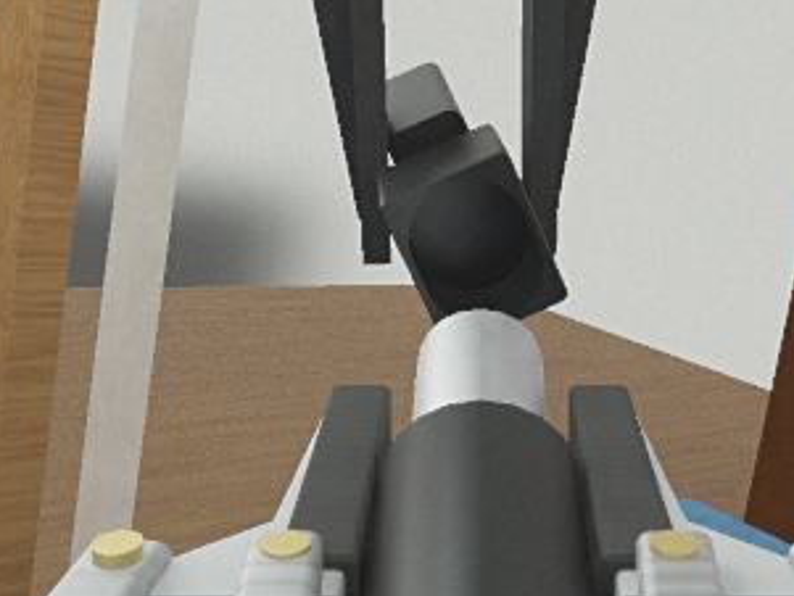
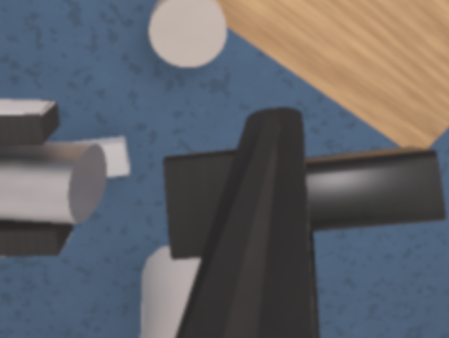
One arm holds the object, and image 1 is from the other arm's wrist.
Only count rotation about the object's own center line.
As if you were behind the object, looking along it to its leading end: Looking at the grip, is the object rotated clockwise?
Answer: Yes
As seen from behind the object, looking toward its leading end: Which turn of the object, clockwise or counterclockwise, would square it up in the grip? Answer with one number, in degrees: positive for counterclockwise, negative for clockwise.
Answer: +23
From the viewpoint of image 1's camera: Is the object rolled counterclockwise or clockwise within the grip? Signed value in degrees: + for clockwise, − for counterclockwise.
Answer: -23
